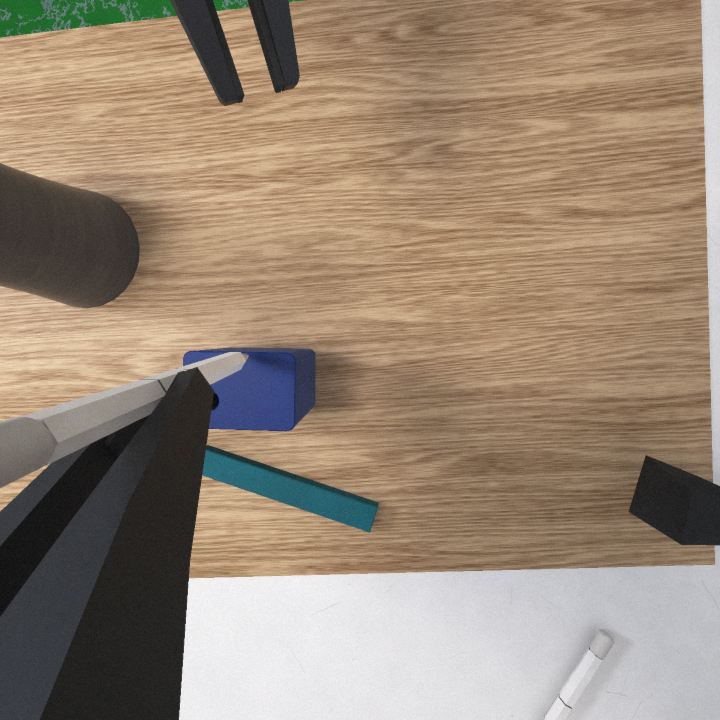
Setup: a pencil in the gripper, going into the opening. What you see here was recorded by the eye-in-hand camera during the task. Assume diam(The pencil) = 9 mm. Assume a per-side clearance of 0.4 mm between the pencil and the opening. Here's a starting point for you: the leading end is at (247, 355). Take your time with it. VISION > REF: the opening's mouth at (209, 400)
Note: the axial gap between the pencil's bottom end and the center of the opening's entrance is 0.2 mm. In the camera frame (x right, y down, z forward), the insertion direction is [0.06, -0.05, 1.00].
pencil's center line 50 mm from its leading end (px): (208, 371)
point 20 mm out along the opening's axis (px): (188, 408)
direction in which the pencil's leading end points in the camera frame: [-0.01, -0.10, 0.99]
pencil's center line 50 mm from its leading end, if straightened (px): (197, 363)
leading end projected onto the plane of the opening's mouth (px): (247, 355)
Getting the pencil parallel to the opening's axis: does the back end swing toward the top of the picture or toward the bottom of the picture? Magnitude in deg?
up, 4°
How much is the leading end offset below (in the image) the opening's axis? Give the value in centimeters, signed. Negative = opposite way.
-1.6
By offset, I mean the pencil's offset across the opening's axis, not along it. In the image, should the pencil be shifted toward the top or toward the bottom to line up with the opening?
Toward the bottom
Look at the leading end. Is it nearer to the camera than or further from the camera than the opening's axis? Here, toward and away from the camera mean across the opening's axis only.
nearer
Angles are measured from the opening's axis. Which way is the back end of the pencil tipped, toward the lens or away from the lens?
Toward the lens
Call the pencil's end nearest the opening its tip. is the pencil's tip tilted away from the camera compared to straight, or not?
yes
